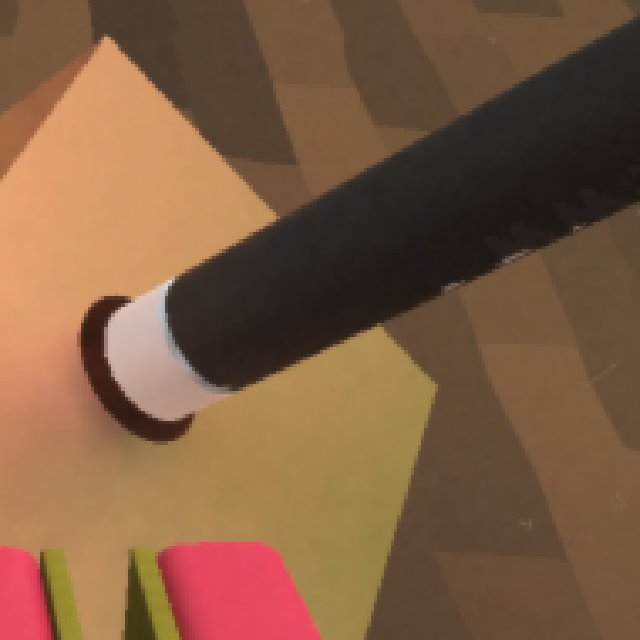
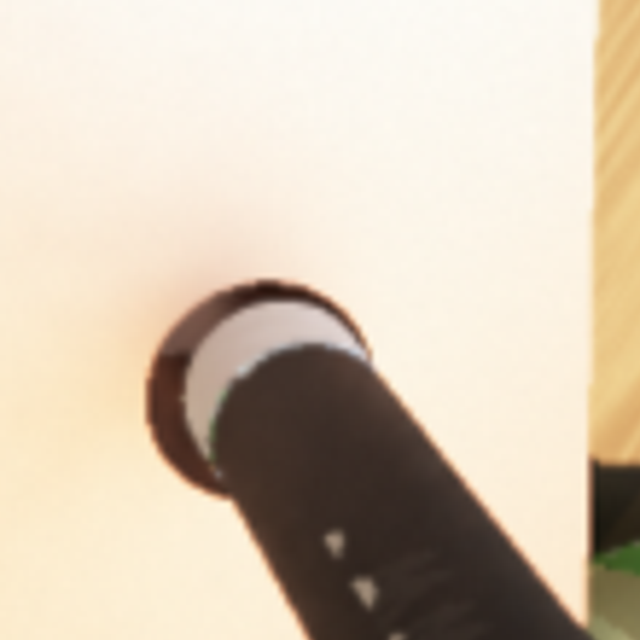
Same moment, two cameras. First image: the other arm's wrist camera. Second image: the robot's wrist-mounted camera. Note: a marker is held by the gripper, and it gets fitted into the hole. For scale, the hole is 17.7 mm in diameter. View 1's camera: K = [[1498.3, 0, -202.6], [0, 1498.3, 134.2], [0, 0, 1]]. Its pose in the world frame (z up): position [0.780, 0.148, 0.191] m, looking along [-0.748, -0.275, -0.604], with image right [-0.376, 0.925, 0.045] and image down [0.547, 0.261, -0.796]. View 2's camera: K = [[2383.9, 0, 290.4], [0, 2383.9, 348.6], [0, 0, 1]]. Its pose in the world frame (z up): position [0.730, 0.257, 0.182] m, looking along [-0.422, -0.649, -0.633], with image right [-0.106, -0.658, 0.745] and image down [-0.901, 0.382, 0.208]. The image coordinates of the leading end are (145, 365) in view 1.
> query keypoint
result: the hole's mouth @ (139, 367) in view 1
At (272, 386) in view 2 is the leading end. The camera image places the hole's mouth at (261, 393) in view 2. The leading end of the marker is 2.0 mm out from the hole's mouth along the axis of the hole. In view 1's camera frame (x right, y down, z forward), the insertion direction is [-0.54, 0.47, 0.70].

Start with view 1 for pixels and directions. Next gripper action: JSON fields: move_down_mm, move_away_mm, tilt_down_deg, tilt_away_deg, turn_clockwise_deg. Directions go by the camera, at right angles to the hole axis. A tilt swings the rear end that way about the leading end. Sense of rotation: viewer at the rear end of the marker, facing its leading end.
{"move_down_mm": -0.1, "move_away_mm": 1.4, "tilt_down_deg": 0, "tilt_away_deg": 0, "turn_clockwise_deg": 0}
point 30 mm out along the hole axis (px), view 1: (349, 259)
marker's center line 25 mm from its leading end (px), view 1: (319, 275)
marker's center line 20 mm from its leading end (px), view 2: (341, 489)
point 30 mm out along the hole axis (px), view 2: (366, 557)
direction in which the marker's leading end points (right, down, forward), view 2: [-0.23, -0.33, 0.92]
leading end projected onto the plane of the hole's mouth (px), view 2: (266, 376)
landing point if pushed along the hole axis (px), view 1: (132, 371)
